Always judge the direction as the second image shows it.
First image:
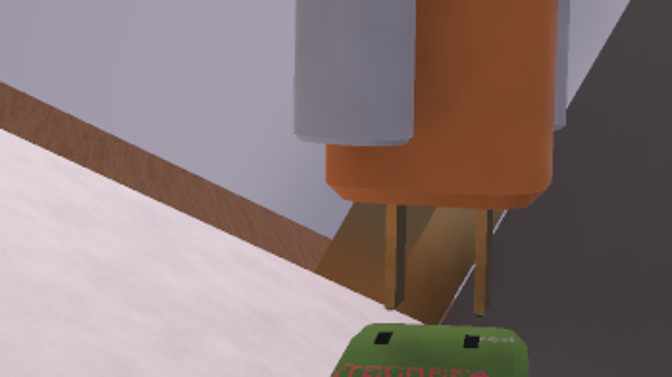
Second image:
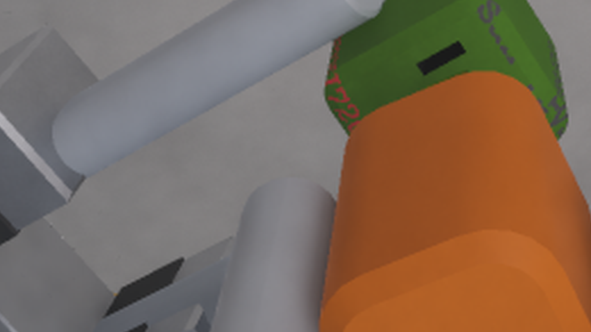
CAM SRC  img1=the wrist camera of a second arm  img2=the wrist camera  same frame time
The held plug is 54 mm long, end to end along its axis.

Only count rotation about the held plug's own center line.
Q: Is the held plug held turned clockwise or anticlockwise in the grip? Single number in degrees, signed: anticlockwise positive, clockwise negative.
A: 23
